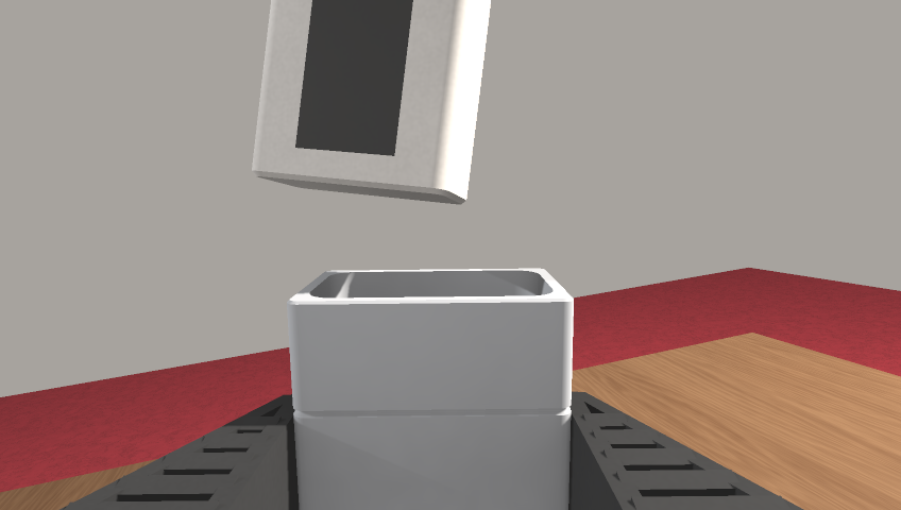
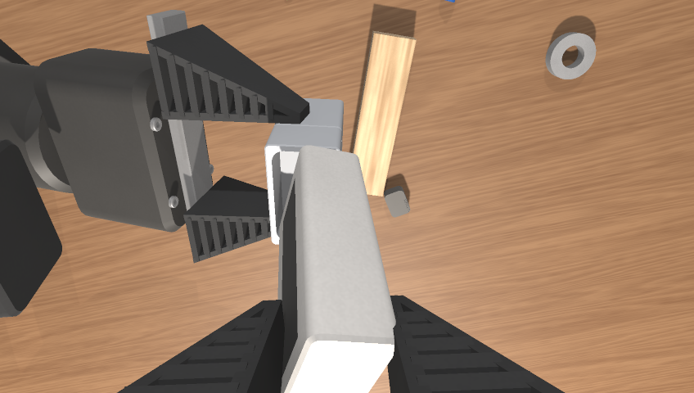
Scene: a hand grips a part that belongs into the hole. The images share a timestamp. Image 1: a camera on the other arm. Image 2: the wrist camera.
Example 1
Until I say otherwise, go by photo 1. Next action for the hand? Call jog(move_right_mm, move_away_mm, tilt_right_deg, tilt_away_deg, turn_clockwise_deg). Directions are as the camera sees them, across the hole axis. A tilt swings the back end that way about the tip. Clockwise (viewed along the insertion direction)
jog(11.4, -7.2, -8, -7, -14)
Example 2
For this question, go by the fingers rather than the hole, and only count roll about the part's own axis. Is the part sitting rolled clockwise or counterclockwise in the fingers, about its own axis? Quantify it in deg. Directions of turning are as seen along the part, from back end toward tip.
18° clockwise
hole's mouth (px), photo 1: (432, 282)
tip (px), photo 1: (362, 190)
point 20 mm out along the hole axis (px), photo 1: (430, 158)
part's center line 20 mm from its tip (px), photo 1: (375, 74)
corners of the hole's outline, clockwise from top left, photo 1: (302, 298), (333, 272), (536, 270), (558, 295)
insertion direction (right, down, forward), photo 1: [0.01, 0.99, 0.15]
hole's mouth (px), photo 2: (303, 200)
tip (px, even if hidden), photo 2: (317, 194)
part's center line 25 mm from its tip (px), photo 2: (322, 256)
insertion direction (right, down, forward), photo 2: [0.02, -0.53, 0.84]
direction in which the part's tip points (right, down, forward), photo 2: [-0.11, -0.64, 0.76]
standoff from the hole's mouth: 1.49 cm
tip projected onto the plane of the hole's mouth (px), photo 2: (320, 170)
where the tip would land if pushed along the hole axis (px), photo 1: (365, 276)
